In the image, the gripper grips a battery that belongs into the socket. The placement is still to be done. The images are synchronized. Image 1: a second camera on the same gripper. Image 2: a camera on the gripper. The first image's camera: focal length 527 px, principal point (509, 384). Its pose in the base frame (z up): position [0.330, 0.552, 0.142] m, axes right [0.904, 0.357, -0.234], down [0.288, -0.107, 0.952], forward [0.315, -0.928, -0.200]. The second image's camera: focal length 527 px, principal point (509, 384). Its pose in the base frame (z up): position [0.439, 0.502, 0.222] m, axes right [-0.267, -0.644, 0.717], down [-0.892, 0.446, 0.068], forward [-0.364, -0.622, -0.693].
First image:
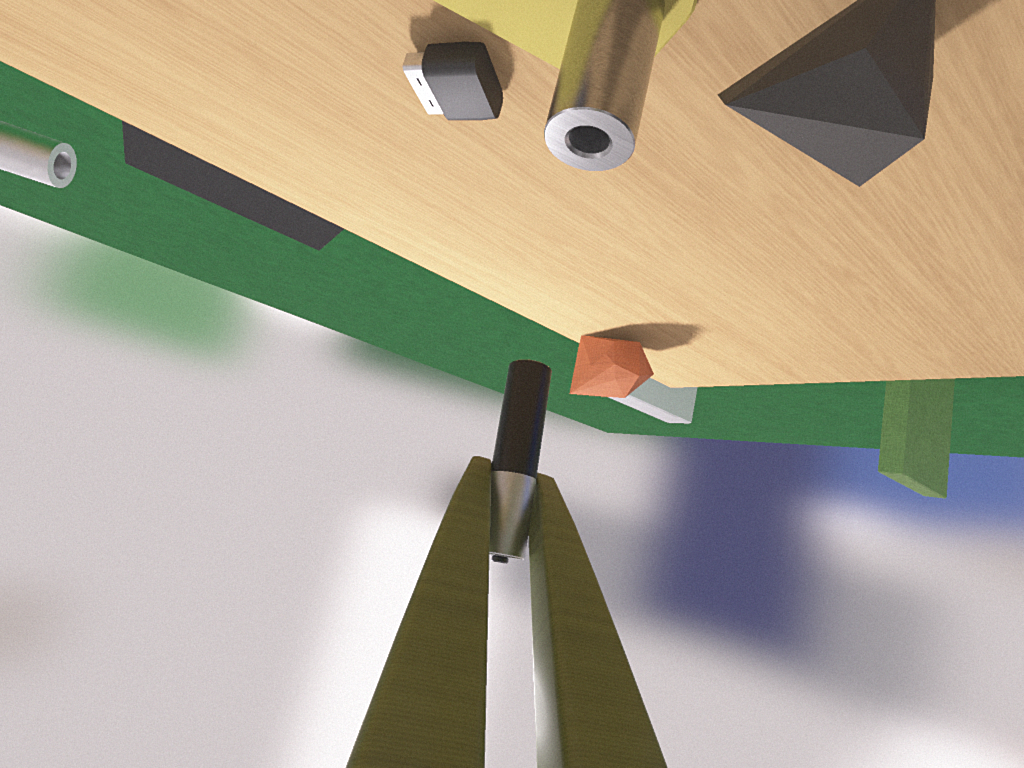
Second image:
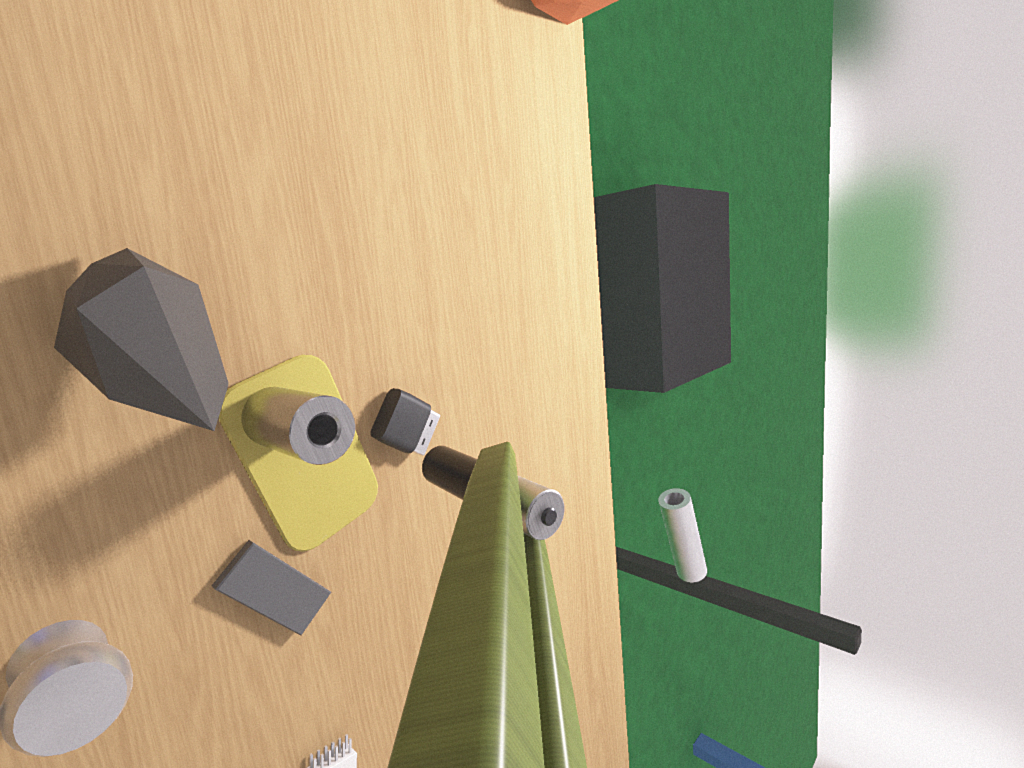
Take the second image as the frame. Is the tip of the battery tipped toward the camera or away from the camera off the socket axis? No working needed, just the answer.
Away

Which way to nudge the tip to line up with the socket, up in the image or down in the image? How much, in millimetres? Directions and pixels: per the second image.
Up, 1 mm

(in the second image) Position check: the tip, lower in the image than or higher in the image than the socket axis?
Lower

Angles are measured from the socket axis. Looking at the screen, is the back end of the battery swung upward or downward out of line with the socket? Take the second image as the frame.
downward

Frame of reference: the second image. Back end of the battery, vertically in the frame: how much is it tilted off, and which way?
5.3°, down

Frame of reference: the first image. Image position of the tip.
(530, 367)

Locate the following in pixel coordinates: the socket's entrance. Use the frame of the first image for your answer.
(588, 142)

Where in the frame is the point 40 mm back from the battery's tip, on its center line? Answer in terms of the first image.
(503, 537)

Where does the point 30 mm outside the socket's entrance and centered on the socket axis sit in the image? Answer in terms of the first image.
(564, 243)

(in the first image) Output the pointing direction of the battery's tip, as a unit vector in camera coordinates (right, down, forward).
[0.16, -0.93, 0.33]

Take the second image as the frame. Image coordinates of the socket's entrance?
(324, 430)

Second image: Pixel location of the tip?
(438, 464)

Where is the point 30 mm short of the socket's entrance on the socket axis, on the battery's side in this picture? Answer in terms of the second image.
(369, 442)

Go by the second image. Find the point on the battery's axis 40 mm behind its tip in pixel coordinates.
(534, 509)

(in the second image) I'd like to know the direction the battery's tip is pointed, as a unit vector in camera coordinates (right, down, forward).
[-0.61, -0.12, 0.79]

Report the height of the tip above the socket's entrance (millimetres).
64 mm

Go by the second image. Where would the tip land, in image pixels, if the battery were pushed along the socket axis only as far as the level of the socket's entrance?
(325, 433)

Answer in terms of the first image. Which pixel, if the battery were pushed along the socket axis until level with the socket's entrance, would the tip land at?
(584, 140)

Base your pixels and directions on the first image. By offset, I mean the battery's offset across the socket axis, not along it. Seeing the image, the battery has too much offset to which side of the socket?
The left

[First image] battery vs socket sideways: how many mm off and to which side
1 mm, left
